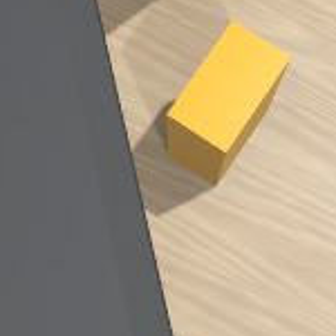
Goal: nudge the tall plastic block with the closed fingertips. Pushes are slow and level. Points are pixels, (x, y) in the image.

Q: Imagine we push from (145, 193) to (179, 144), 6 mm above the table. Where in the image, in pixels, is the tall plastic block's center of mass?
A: (223, 111)

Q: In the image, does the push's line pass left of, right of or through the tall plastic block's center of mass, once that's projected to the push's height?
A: Left of it

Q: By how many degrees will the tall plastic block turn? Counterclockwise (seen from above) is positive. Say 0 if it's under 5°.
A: -33
